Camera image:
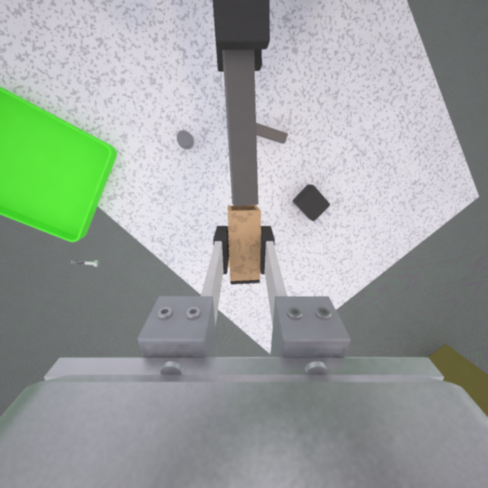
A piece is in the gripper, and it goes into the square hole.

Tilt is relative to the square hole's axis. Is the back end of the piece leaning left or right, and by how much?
Left, 2°
